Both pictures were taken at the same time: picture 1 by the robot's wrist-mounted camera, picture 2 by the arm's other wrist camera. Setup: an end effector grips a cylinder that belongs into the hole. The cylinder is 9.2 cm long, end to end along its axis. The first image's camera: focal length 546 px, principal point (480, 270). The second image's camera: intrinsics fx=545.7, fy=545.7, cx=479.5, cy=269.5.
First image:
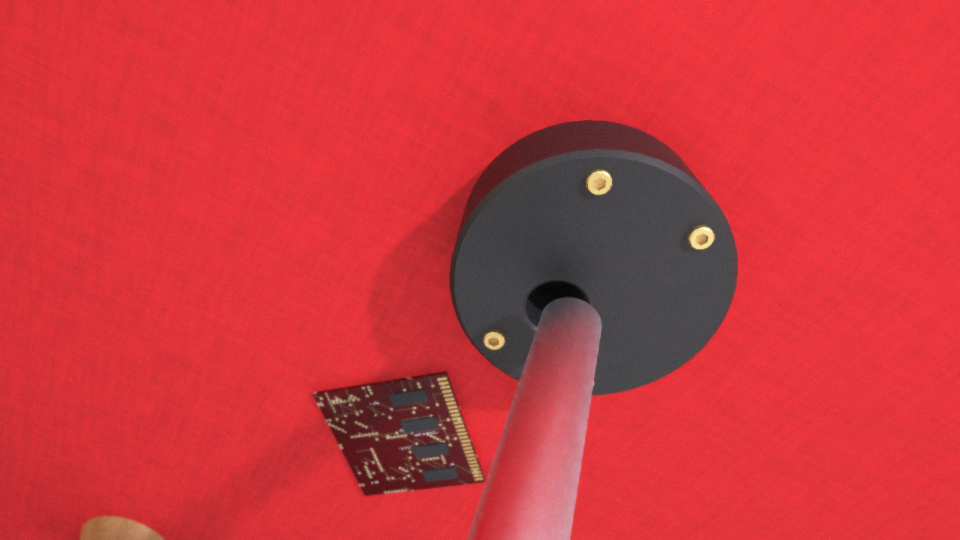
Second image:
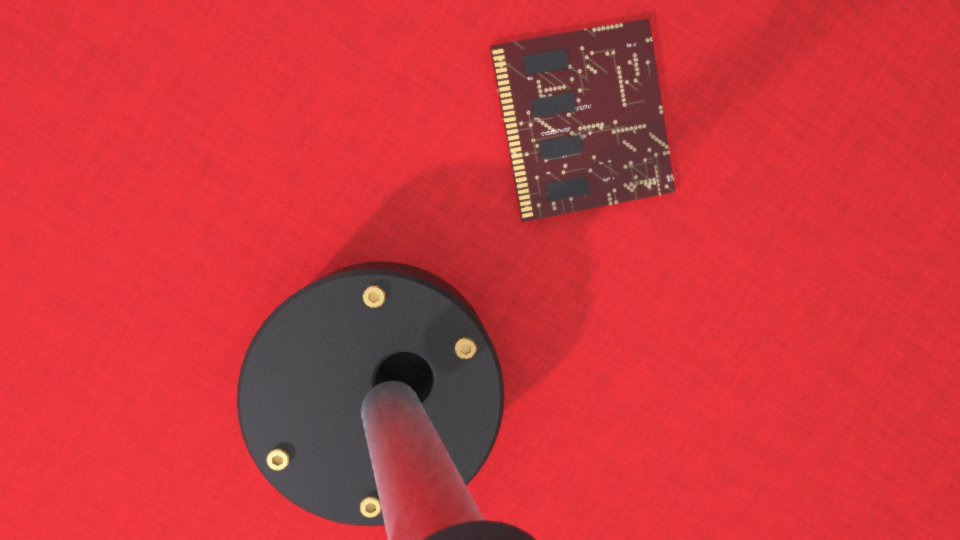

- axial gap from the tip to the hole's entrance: 12.5 mm
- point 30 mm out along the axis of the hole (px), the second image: (398, 419)
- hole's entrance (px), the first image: (556, 309)
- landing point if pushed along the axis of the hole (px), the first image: (567, 297)
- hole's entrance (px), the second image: (404, 381)
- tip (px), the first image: (570, 323)
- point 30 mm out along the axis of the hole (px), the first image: (561, 380)
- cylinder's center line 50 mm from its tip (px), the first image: (533, 480)
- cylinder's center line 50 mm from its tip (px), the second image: (426, 505)
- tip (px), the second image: (390, 409)
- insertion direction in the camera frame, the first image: [0.08, -0.48, 0.87]
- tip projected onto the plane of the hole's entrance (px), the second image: (393, 394)

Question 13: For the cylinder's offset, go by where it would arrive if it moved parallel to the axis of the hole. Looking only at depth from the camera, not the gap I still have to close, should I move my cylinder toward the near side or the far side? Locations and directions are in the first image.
Toward the far side.

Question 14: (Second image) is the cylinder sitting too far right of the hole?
no

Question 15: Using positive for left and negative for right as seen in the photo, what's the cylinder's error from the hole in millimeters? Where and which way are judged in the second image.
+2.4 mm
